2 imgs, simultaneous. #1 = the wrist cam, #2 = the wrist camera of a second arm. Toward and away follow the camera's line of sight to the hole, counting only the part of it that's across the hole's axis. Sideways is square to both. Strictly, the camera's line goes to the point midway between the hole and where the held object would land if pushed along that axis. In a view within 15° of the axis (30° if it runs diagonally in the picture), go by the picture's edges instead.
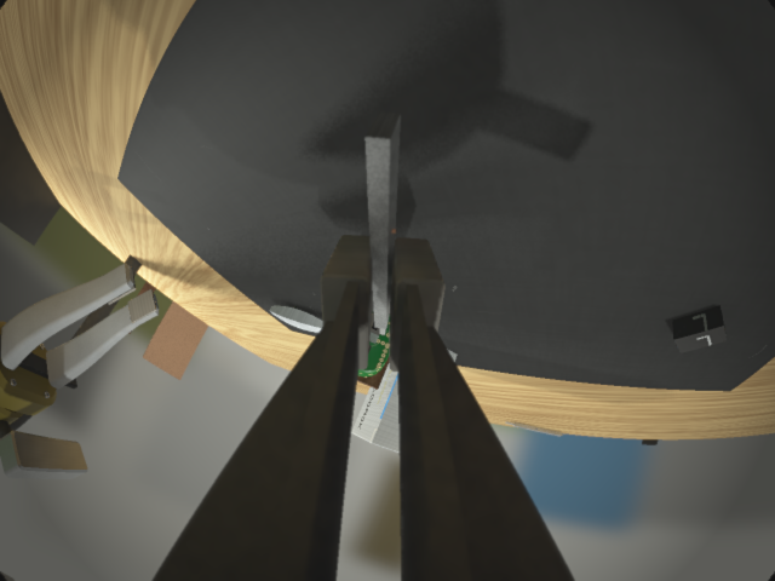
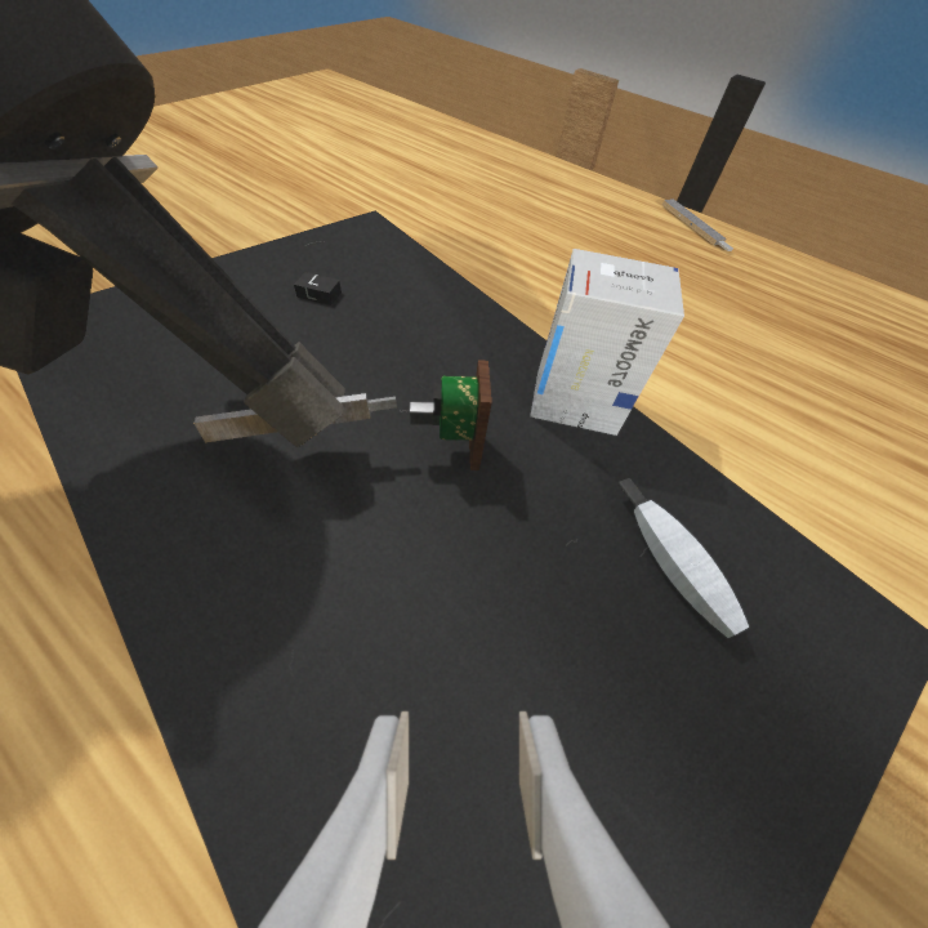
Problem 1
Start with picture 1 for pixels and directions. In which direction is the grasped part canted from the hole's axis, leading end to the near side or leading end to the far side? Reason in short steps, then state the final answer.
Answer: Leading end at (383, 329)
50 mm back along its center line: (383, 250)
If it were straight, that would be at (409, 271)
The difference has a component of 11.6 px to the far side
At about 3.2 px/mm, that's 11.6 / 3.2 = 3.6 mm
Its tail end leans asin(3.6 / 50) = 4° that way, so its leading end points to the near side
Final answer: Near side
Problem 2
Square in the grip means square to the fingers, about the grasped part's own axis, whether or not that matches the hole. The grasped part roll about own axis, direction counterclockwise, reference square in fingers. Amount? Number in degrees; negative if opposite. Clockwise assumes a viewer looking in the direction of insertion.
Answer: -9
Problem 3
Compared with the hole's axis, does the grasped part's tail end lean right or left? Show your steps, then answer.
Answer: Leading end at (383, 329)
50 mm back along its center line: (383, 250)
If it were straight, that would be at (409, 271)
The difference has a component of 31.9 px left
At about 3.78 px/mm, that's 31.9 / 3.78 = 8.4 mm
Its tail end leans asin(8.4 / 50) = 10° that way, so its leading end points right
Final answer: Left
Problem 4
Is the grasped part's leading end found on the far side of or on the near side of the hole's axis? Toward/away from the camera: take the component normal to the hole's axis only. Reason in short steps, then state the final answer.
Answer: Picture 1: leading end at (383, 329), hole at (376, 323)
Picture 2: leading end at (396, 402), hole at (410, 413)
Let g be the gap along the axis, d the offset away from picture 1's camera, and s the offset to the right in picture 1
s ≈ 3.7 mm
In picture 1 it looks -1.1 mm out along the axis: 0.33 g + 0.94 d - 0.04 s = -1.1
In picture 2 it looks 6.7 mm out along the axis: 1.0 g - 0.03 d - 0.03 s = 6.7
Solving: g = 6.7 mm, d = -3.4 mm
Final answer: Near side
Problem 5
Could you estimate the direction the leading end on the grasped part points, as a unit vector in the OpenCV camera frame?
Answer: [-0.01, 0.53, 0.85]
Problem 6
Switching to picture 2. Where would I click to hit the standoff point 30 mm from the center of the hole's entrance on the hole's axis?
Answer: (345, 411)
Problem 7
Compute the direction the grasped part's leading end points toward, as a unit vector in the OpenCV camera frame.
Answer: [0.98, -0.16, 0.12]
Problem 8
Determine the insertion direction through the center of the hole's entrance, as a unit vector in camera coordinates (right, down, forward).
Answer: [1.00, 0.02, 0.08]
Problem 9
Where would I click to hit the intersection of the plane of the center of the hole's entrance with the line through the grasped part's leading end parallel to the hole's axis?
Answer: (410, 402)
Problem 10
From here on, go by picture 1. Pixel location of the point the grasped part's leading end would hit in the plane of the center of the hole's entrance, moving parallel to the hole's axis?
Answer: (381, 333)
